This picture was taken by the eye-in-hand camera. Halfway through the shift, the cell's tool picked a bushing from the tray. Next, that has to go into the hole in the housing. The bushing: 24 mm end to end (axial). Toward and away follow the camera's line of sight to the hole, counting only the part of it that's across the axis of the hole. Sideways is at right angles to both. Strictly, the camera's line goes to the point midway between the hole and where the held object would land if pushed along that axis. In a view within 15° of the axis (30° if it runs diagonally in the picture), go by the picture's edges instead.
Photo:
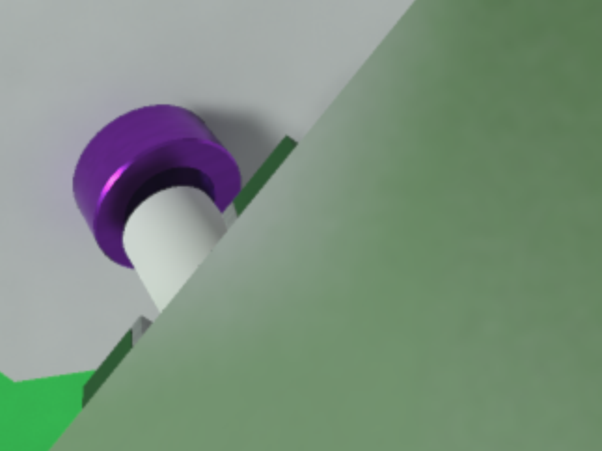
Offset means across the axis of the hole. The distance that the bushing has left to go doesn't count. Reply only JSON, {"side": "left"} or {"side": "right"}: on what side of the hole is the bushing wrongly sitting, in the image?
{"side": "left"}

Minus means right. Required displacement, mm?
-1.7 mm
